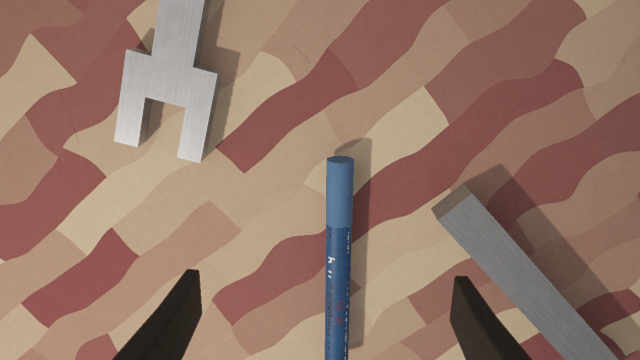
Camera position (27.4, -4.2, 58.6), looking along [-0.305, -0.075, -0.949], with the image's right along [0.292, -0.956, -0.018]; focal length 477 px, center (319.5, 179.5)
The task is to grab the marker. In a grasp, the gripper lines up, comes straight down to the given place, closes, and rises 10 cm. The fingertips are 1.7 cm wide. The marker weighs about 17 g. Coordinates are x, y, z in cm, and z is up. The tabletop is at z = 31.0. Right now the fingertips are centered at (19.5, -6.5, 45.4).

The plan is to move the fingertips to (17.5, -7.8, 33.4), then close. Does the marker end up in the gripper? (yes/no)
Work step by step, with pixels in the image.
Open fingertips: (269, 214) and (409, 218)
Their height above the table: 2.4 cm
Way in: clear.
Between the pads: nothing. They close 0.7 cm short of it.
Answer: no

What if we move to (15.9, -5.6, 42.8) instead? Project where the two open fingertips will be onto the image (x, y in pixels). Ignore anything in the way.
(175, 328) and (379, 333)

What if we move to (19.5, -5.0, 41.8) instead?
(186, 232) and (392, 237)

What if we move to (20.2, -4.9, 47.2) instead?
(133, 290) and (423, 297)

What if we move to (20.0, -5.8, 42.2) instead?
(207, 231) and (419, 236)

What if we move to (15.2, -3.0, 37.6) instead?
(152, 261) and (313, 265)

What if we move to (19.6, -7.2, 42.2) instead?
(240, 250) and (450, 255)

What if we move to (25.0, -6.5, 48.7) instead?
(216, 164) and (584, 172)

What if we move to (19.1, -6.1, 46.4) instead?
(174, 317) and (440, 324)
